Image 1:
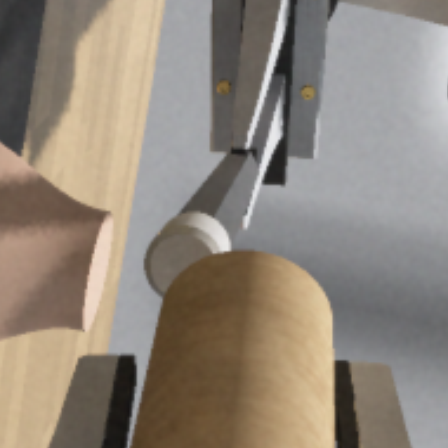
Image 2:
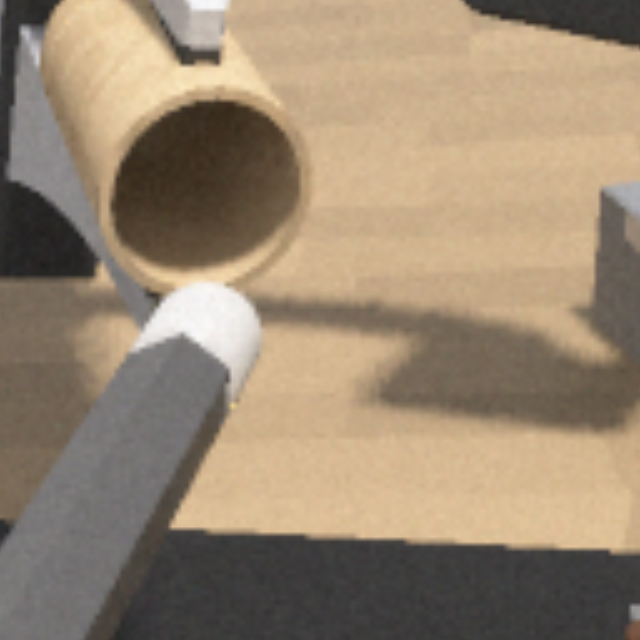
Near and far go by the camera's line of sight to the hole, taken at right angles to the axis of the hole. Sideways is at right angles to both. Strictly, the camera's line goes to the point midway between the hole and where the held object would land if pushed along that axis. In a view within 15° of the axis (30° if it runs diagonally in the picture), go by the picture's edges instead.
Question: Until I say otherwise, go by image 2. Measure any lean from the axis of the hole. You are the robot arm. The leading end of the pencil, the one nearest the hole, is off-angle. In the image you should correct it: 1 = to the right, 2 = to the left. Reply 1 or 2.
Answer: 2
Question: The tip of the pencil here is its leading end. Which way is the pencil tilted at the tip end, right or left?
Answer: Right
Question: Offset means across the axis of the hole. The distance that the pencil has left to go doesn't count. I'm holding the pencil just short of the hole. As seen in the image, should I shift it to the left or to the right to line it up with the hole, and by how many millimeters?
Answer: To the right, 5.6 mm
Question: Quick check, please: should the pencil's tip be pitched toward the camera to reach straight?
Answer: Yes
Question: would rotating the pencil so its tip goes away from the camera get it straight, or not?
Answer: no
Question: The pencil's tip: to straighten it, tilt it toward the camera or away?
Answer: Toward, by 12°.
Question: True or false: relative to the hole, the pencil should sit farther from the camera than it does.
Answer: False
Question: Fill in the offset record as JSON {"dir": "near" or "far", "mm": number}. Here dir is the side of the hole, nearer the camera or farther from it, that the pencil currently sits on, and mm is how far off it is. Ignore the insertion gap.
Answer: {"dir": "far", "mm": 7.2}
